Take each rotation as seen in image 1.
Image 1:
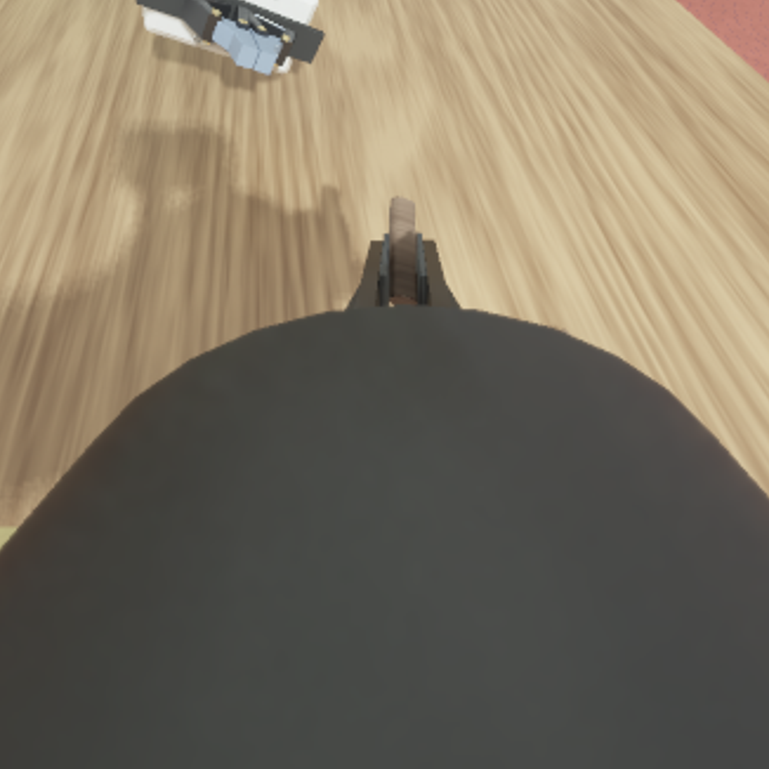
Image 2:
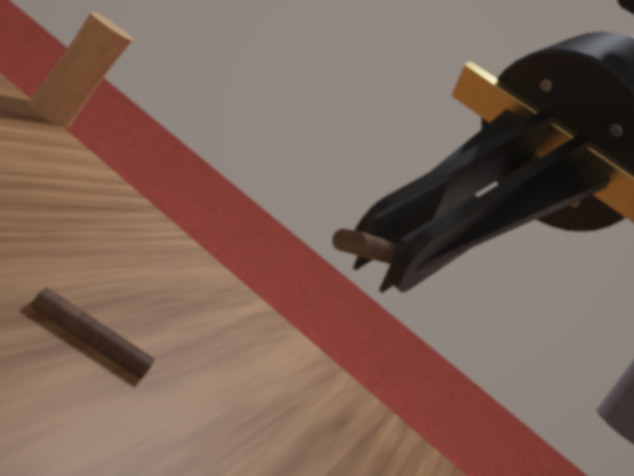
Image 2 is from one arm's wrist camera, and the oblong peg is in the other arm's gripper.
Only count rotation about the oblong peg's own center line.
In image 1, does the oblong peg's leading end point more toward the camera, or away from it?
Away
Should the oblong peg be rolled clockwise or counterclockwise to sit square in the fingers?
Counterclockwise
